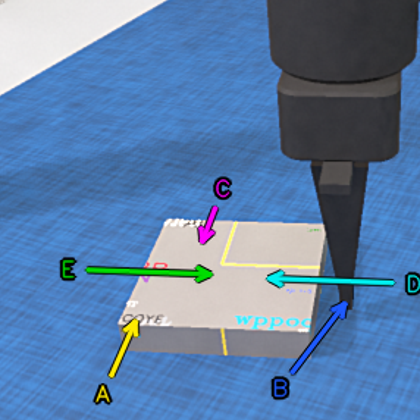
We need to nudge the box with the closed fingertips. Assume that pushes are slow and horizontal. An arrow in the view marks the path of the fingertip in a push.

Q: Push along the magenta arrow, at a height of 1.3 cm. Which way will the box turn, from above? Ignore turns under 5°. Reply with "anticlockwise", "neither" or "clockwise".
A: anticlockwise
